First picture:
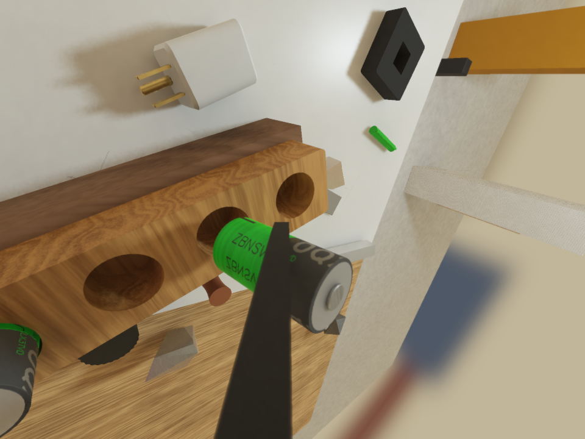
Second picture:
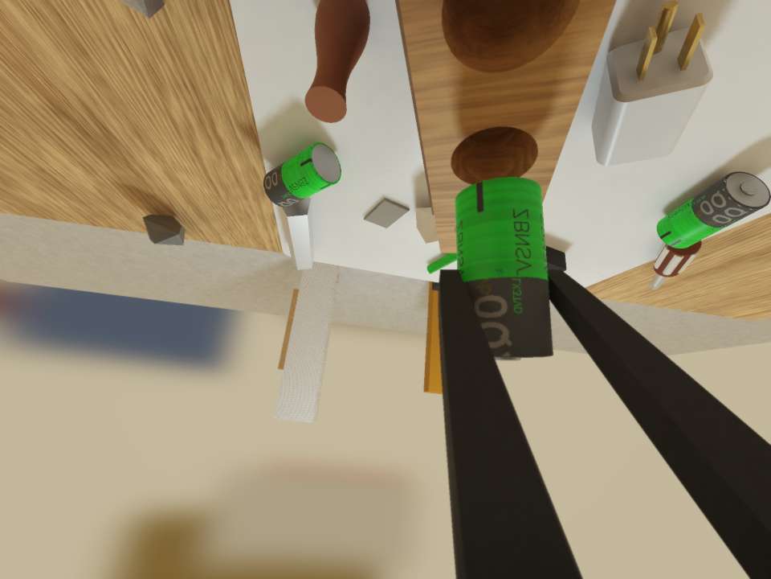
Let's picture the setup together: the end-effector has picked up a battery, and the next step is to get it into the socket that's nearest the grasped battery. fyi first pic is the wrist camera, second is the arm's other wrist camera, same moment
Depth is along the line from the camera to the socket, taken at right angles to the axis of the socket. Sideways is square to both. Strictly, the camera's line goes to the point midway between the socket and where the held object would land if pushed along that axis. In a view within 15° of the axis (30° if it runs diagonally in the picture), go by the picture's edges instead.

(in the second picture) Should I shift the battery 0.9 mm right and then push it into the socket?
No. That move goes the wrong way. Tilt the battery's rear end 12.4° toward the camera, pivoting on its leading end. Shift the battery 0.9 mm left. Then slide it straight in.
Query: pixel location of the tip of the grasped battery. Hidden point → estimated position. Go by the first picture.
(238,245)
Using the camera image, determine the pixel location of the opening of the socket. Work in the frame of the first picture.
(225,232)
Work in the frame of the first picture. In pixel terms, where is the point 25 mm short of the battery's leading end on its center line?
(278,266)
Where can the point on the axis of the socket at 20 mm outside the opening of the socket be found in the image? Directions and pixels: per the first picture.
(244,253)
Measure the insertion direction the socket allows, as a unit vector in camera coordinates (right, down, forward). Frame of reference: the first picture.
[-0.60, -0.41, 0.69]
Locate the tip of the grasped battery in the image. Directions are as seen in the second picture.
(496,195)
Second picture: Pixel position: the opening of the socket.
(492,160)
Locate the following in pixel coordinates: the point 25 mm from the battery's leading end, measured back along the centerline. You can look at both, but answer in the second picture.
(500,272)
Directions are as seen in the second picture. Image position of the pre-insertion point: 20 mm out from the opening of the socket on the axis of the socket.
(493,211)
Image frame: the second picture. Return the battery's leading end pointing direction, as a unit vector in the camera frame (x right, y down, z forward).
[0.00, -0.99, 0.14]
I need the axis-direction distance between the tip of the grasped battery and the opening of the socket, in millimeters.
14.2
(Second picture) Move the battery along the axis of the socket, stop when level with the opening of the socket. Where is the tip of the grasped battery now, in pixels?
(495,160)
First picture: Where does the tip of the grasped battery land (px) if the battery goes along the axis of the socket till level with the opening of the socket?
(225,231)
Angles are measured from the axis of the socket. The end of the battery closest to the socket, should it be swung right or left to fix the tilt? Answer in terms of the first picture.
It should be swung right.
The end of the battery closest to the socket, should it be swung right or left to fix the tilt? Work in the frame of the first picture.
It should be swung right.
